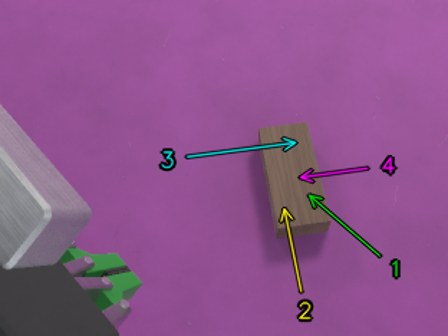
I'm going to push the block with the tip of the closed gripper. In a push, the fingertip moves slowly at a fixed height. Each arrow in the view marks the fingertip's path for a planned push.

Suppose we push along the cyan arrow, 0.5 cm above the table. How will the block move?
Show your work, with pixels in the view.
The push goes from (187, 156) to (295, 142).
In the view, it goes mostly right.
The center of mass is at (292, 178).
The push's line passes above the center of mass.
Pushing right, above the center of mass, turns it clockwise.
Answer: It slides, and turns clockwise by about 40° (seen from above).
